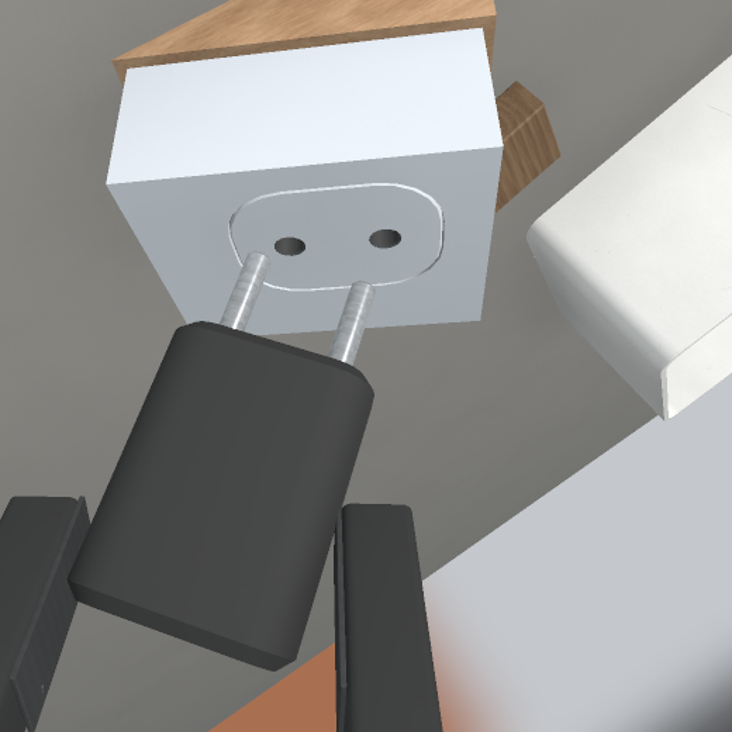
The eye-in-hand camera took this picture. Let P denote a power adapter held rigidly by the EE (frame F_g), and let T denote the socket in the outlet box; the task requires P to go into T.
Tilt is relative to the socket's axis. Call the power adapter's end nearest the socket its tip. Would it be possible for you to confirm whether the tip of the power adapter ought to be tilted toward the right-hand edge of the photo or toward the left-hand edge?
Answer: It ought to be tilted toward the left-hand edge.

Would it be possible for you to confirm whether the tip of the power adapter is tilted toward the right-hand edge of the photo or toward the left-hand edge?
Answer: It is tilted toward the right-hand edge.

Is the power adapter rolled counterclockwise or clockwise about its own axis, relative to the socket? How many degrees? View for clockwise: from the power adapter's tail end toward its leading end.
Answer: Clockwise, 9 degrees

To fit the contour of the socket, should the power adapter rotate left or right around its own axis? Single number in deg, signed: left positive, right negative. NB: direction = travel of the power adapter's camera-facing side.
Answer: 9

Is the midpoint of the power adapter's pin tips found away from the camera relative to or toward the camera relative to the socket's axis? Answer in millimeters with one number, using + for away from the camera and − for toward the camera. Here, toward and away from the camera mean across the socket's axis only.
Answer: -12.3

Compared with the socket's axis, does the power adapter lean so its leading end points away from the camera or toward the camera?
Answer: Toward

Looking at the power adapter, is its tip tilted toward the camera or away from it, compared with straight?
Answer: toward

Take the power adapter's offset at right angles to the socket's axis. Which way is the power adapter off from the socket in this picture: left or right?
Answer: left

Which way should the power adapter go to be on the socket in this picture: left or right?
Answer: right
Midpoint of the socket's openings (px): (337, 242)
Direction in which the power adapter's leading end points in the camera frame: [0.31, -0.87, 0.39]
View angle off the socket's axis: 54 degrees
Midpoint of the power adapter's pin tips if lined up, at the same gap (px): (338, 307)
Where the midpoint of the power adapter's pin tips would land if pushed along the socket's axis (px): (311, 203)
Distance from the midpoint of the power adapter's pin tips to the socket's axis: 13.2 mm
